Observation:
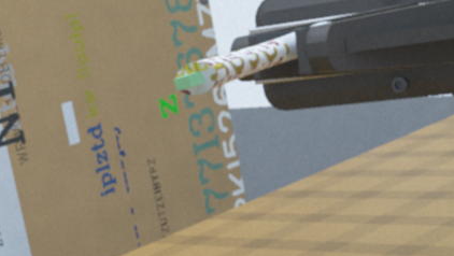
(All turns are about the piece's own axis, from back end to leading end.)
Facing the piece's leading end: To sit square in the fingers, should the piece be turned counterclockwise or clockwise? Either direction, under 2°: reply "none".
clockwise
